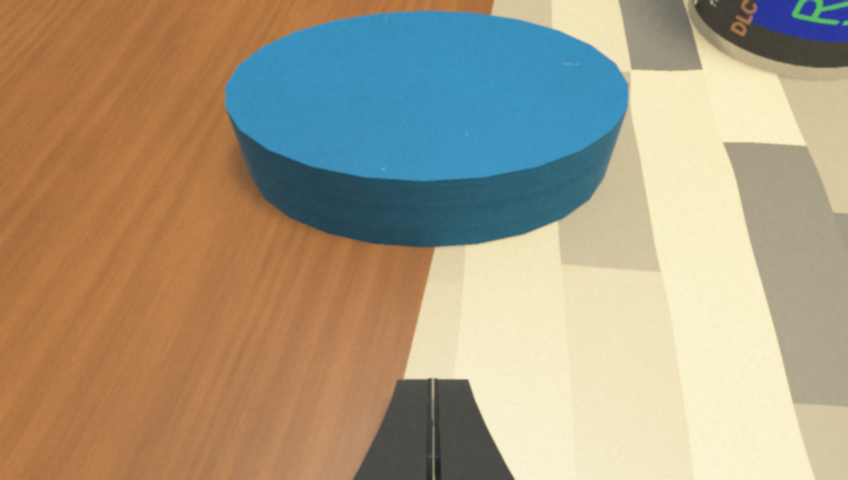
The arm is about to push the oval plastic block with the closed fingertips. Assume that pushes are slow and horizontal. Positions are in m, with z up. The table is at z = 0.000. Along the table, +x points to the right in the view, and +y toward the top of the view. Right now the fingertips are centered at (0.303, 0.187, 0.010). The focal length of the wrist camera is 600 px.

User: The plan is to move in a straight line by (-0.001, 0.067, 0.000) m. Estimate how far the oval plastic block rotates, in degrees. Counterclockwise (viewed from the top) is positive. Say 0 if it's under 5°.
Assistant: 0
